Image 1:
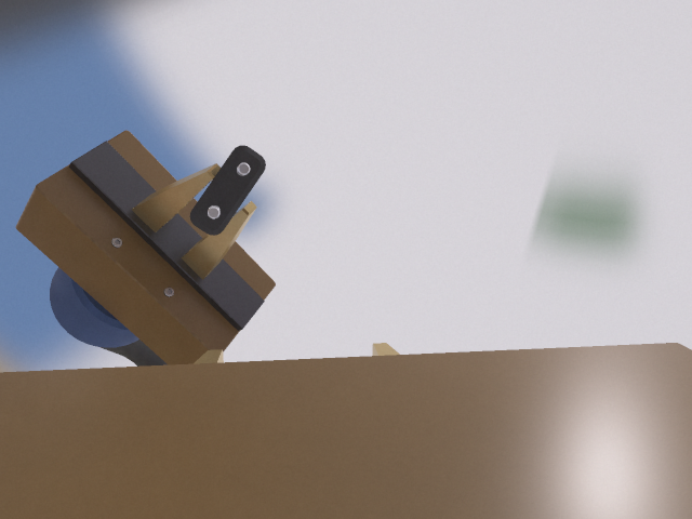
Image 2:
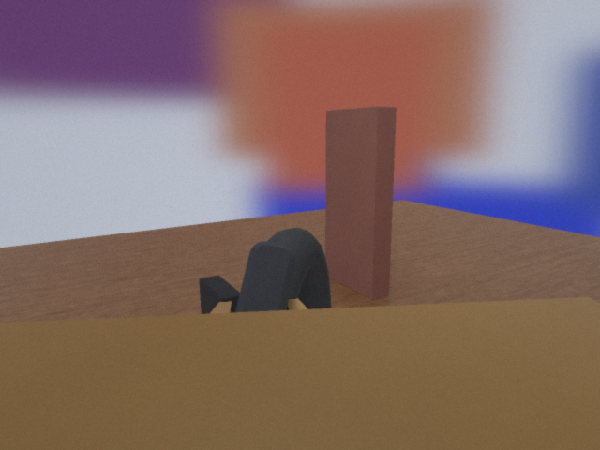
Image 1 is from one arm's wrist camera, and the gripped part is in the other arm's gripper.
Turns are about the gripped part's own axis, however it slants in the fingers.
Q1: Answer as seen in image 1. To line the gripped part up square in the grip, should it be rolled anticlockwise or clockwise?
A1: Clockwise

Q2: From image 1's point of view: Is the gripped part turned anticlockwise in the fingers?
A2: Yes

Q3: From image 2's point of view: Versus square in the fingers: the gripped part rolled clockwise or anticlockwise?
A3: Clockwise

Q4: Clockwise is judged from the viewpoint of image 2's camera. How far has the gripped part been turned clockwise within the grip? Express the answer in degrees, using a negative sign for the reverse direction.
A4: 13.3
